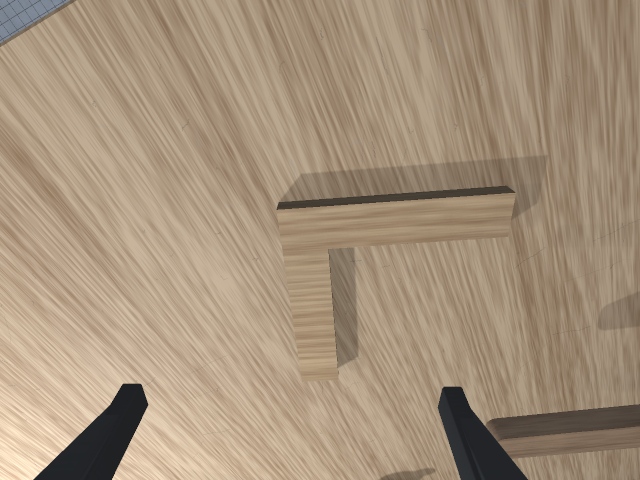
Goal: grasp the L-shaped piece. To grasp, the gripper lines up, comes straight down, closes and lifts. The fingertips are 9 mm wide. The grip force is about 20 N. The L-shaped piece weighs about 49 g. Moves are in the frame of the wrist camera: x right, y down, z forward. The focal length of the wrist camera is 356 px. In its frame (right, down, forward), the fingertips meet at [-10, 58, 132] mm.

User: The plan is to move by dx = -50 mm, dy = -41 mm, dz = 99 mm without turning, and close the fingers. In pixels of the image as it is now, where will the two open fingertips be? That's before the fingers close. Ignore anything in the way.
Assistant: [143, 265] and [311, 267]

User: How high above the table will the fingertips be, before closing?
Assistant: 3 mm

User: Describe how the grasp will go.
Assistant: A finger hits the L-shaped piece on the way in.
